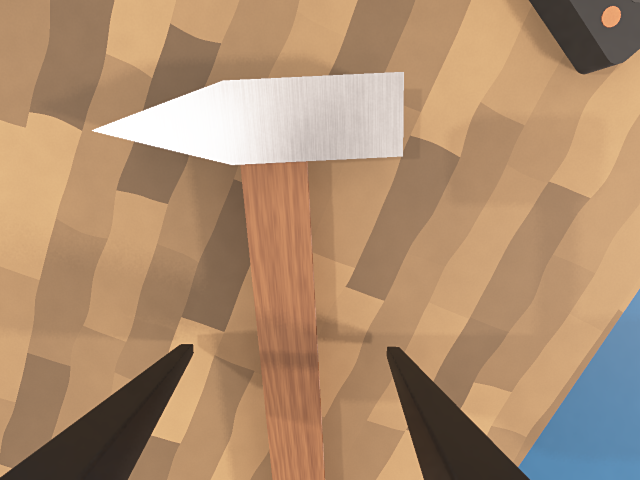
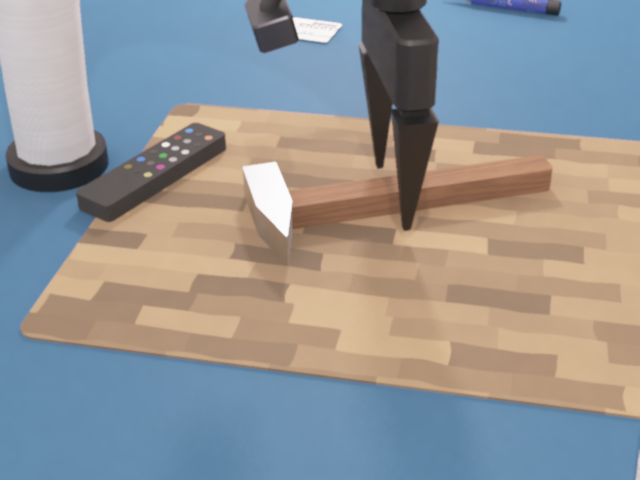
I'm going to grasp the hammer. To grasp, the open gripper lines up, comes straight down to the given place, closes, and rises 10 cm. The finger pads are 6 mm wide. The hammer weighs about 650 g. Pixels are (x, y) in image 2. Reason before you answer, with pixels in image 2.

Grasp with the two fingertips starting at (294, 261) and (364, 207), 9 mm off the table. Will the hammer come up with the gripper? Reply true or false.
Way in: a finger hits the hammer at (366, 195).
Answer: false
